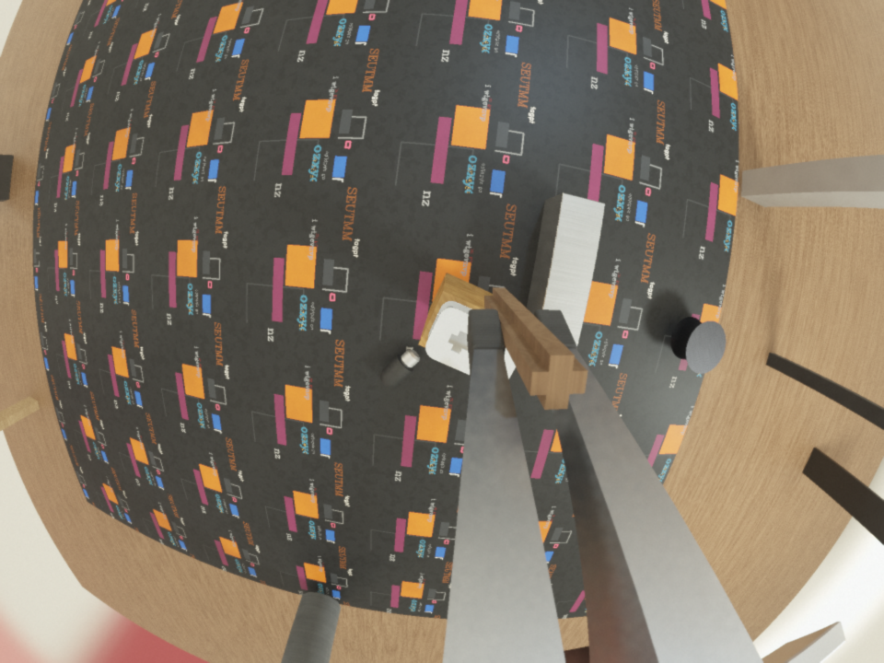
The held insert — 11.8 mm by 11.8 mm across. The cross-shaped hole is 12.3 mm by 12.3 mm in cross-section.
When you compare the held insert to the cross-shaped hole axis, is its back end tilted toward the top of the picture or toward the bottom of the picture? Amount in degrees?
1 deg down
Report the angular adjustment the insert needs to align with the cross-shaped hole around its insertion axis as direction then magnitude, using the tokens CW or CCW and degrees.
CW 25
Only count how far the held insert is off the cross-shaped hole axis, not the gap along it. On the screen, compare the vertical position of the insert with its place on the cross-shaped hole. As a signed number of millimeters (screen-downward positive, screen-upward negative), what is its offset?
-30.0 mm
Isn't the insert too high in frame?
Yes
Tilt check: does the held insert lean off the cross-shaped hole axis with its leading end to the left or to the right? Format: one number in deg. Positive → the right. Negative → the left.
-2
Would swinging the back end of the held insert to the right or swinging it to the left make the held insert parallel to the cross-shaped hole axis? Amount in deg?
2 deg left
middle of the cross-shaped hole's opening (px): [459, 342]
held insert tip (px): [498, 301]
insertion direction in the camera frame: [0.03, -0.25, 0.97]
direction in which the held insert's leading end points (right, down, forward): [0.00, -0.27, 0.96]
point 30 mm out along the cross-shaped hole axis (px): [461, 360]
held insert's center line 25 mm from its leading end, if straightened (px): [506, 313]
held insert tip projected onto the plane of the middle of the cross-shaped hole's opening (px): [488, 288]
